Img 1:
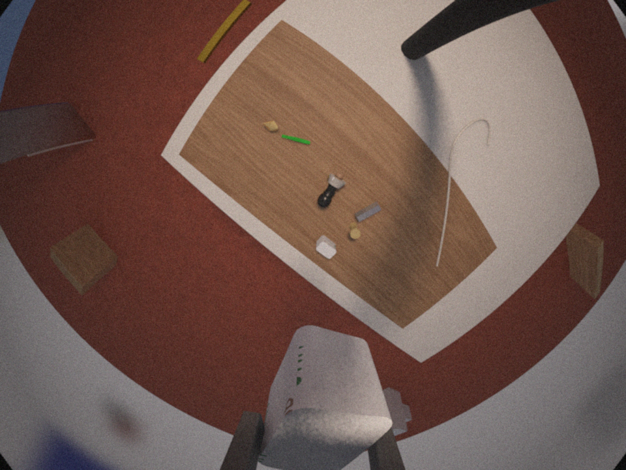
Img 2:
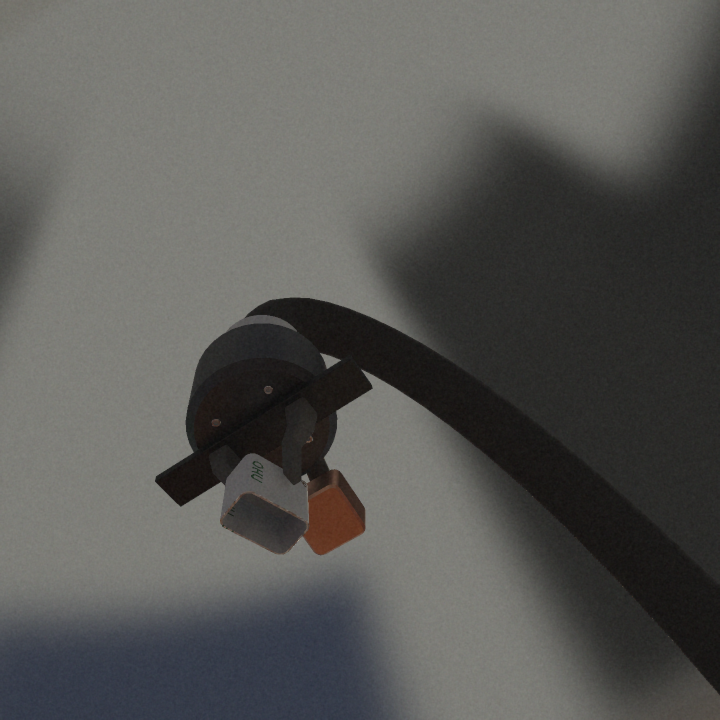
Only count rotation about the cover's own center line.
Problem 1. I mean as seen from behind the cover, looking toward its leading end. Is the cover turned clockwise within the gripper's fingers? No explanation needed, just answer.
yes
